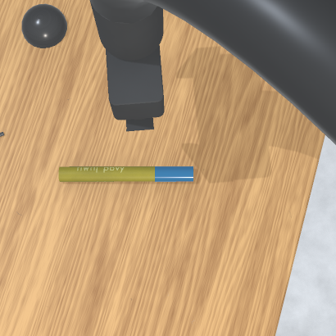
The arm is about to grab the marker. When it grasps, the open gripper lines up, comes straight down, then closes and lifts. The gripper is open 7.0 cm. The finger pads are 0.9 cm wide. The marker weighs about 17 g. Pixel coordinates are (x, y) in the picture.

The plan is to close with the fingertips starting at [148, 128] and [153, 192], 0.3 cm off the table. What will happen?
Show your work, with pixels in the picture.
Way in: clear.
The fingers overlap it by 1.4 cm from their tips.
Width at the pads: 1.5 cm
Once gripped, the pads press on it head-on.
Weight: about 17 g
Center of mass: [126, 174], 2.8 cm horizontally from the middle of where it's gripped
The pads can hold that.
Answer: It's held firmly, and lifts cleanly.
